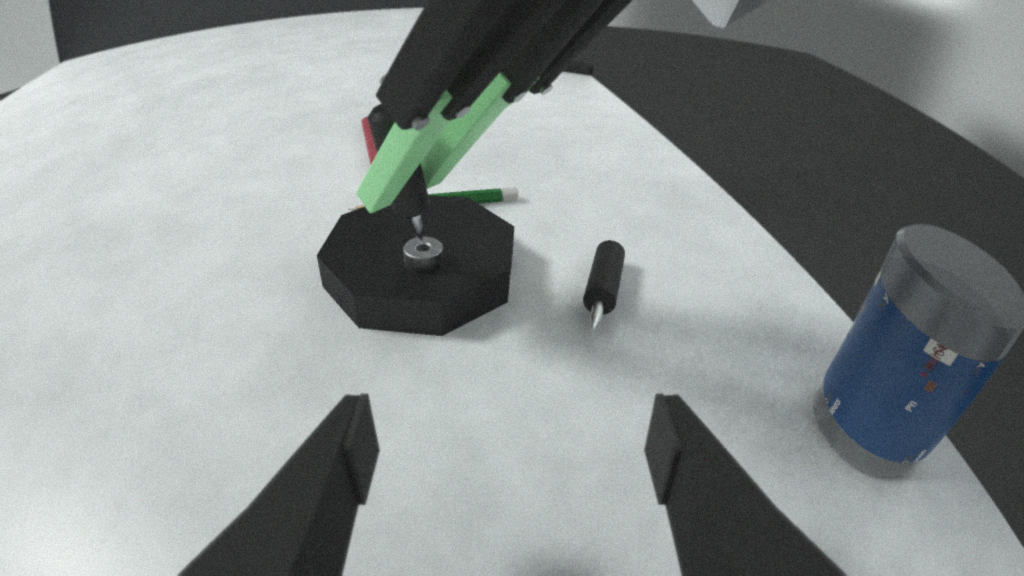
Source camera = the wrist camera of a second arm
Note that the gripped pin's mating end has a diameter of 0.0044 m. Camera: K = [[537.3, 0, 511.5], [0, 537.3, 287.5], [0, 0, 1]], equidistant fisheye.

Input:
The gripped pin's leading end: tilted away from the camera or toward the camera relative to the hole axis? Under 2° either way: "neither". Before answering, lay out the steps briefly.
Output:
If it were straight, the gripped pin would be seen about 57° from end-on
It's seen about 54° from end-on
Its upper end leans 57 - 54 = 3° toward the camera, so its leading end points away from the camera
So: away

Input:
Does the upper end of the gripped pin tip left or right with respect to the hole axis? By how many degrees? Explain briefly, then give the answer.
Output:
Leading end at (422,243)
50 mm back along its center line: (389,122)
If it were straight, that would be at (417,115)
The difference has a component of 27.8 px left
At about 3.1 px/mm, that's 27.8 / 3.1 = 9.0 mm
Its upper end leans asin(9.0 / 50) = 10° that way, so its leading end points right
So: 10° left

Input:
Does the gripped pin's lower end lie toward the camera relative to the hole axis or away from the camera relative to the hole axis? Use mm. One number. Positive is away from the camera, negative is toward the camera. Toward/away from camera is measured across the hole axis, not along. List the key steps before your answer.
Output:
Leading end at (422,243), hole at (423,246)
Gap along the axis ≈ 3.6 mm
Pushed straight in, it lands at (422,251)
Its miss has a component of 5.2 px toward the camera
Scale that way ≈ 1.47 px/mm
Offset = 5.2 / 1.47 = 3.5 mm
So: -3.5
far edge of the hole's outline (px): (422,242)
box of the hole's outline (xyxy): [416, 242, 430, 250]
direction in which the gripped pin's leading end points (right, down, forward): [0.11, 0.73, 0.68]
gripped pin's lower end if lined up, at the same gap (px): (422,238)
